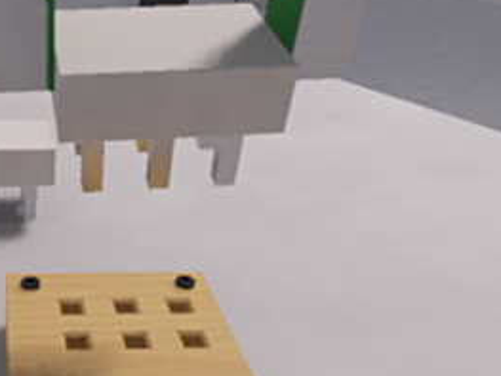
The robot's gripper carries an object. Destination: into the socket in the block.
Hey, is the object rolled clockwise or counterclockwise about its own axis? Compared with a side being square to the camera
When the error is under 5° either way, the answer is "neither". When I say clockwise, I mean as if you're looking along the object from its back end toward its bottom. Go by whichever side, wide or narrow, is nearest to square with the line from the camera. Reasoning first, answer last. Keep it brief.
Across its bottom, its midline runs from (78, 168) to (223, 161)
Square to the camera, that would run from (78, 158) to (225, 171)
So it's rolled about 14° counterclockwise
So: counterclockwise
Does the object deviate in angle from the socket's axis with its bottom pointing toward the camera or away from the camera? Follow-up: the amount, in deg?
11° away
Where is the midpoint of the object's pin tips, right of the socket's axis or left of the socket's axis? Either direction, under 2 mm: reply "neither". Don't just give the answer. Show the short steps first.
Bottom at (150, 164), socket at (130, 322)
Gap along the axis ≈ 35.4 mm
Pushed straight in, it lands at (132, 318)
Its miss has a component of 2.2 px right
Scale that way ≈ 4.75 px/mm
Offset = 2.2 / 4.75 = 0.5 mm
So: neither
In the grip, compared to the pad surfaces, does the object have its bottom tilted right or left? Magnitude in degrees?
0°
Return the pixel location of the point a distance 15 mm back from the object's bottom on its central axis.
(158, 92)
